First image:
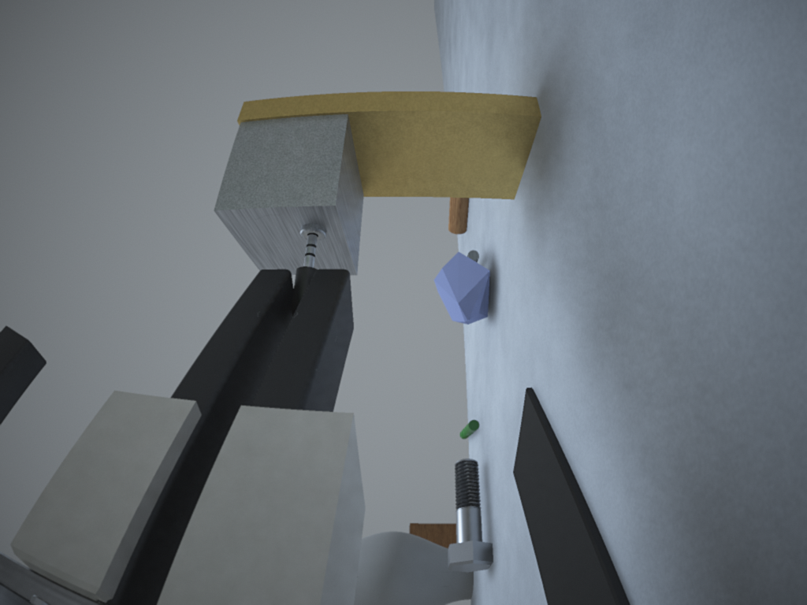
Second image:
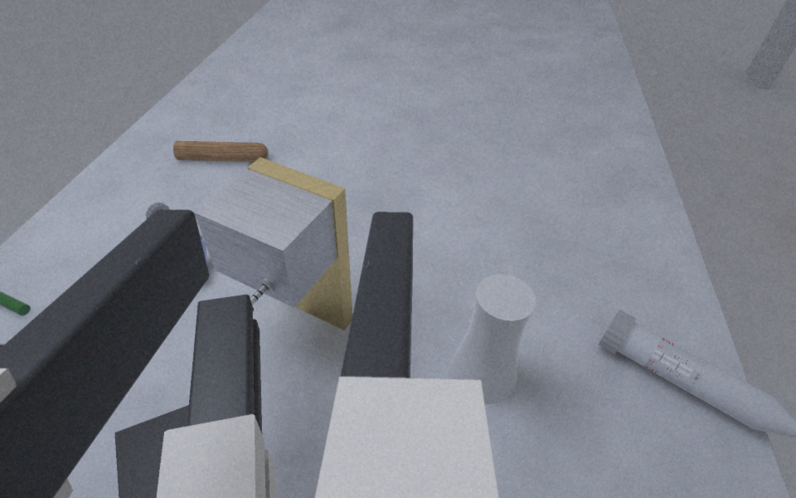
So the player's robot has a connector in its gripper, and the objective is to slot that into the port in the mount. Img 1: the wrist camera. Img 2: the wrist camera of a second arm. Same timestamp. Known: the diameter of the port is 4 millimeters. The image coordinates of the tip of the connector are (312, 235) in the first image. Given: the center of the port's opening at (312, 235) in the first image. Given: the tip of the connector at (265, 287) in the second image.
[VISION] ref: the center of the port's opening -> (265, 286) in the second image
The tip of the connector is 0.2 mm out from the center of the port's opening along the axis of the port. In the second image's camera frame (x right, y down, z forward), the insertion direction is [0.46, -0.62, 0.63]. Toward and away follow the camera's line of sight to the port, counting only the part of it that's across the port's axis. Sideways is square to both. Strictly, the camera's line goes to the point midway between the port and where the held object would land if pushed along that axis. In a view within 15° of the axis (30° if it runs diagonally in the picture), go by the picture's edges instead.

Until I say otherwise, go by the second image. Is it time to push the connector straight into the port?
Yes. It's lined up and straight, so slide it straight in.
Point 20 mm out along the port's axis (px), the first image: (306, 287)
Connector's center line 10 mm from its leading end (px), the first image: (309, 260)
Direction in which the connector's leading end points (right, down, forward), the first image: [0.03, -0.94, 0.35]
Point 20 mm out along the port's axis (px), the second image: (239, 313)
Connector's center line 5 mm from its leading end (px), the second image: (258, 293)
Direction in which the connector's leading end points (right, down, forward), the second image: [0.46, -0.62, 0.63]
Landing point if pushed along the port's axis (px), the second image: (265, 286)
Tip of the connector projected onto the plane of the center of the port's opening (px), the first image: (312, 235)
